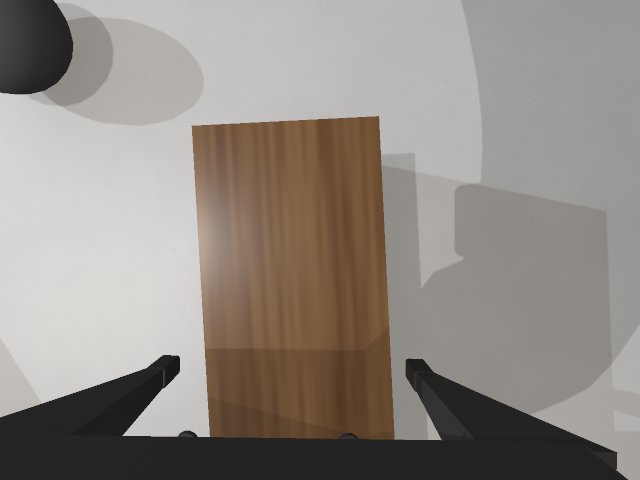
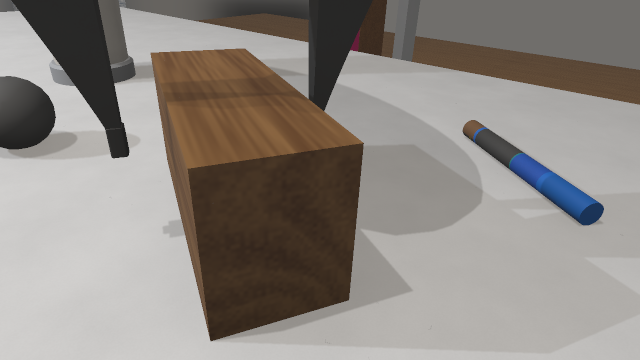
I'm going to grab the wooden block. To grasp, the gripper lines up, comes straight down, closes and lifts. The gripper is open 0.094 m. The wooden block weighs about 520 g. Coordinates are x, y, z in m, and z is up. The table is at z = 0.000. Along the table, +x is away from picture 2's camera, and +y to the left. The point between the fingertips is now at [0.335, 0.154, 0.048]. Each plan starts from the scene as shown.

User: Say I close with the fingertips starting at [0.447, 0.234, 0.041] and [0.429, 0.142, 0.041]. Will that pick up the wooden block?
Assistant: No

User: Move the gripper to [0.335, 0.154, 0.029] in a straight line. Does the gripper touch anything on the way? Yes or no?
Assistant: No

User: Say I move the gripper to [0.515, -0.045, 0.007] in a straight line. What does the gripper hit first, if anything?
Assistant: The wooden block

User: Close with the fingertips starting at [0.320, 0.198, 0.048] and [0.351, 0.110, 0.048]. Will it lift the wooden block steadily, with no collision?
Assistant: Yes.

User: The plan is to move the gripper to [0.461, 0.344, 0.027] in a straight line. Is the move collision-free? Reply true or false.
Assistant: false

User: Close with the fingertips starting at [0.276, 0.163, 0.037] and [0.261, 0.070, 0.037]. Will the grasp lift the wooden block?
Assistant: No

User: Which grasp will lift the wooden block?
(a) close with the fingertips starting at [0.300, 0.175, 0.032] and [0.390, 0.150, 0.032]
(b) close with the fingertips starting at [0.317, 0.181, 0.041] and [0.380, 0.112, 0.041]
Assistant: (b)

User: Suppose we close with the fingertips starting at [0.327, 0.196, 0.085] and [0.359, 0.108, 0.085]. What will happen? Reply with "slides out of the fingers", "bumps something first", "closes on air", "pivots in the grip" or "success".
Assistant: closes on air

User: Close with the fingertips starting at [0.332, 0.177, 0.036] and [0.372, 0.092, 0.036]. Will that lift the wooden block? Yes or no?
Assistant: No

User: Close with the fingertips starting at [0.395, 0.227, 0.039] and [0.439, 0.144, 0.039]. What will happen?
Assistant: It swings in the fingers, since they grip too far from its center of mass.

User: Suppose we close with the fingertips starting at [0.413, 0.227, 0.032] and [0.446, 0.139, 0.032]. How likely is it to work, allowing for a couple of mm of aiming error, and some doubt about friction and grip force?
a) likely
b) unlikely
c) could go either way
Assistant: b
